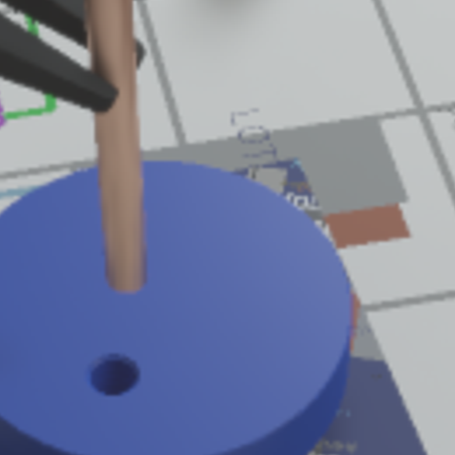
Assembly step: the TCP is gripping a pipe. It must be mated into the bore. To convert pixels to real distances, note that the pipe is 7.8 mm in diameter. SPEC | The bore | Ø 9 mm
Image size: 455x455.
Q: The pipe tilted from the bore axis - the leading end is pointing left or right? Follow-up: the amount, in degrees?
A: Right, 1°
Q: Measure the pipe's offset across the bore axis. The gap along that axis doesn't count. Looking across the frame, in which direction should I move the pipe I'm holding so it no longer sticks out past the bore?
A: To the left.
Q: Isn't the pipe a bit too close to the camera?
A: Yes
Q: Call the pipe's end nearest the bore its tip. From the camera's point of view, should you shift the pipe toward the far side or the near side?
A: The far side
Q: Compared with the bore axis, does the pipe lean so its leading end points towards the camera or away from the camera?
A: Away
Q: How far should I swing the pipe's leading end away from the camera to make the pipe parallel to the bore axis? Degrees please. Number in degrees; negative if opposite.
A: -2
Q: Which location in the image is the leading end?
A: (126, 276)
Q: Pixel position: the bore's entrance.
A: (112, 374)
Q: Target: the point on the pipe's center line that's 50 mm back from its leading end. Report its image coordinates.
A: (114, 87)
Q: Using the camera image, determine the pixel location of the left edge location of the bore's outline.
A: (89, 376)
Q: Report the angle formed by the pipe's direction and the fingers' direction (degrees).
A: 70°
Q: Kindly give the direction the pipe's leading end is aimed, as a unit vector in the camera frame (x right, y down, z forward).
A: [0.08, 0.64, 0.77]
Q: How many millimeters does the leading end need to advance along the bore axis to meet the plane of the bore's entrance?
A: 30.6 mm
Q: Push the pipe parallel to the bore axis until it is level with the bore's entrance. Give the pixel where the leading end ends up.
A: (131, 381)
